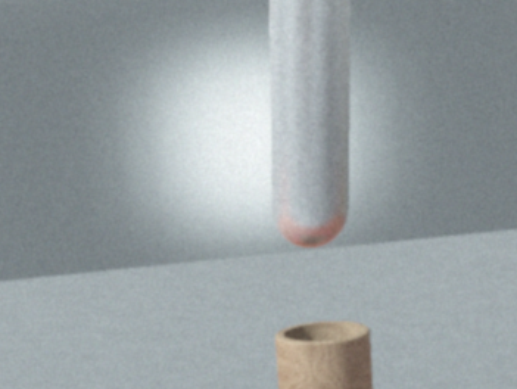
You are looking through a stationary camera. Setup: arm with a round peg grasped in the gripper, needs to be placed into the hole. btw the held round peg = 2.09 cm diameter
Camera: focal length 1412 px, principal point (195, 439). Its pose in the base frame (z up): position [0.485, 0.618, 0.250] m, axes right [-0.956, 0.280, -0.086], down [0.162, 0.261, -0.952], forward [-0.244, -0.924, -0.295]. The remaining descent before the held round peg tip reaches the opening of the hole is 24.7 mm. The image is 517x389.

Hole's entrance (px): (322, 331)
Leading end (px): (310, 246)
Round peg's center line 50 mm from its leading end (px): (309, 57)
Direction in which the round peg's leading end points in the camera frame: [0.03, 0.95, 0.30]
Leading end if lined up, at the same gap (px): (317, 244)
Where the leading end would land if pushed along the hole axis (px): (315, 334)
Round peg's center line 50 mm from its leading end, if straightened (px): (298, 57)

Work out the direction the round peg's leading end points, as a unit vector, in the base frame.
[0.06, -0.02, -1.00]

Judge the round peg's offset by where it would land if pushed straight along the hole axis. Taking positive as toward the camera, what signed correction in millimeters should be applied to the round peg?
-2.9 mm

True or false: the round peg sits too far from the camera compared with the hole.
False

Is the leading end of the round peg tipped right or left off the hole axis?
Left

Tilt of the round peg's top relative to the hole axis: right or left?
Right

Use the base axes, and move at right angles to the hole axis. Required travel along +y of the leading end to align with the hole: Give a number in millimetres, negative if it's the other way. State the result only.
-2.0

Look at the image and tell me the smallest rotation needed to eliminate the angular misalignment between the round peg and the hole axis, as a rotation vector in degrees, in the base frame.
[1, 3, 0]
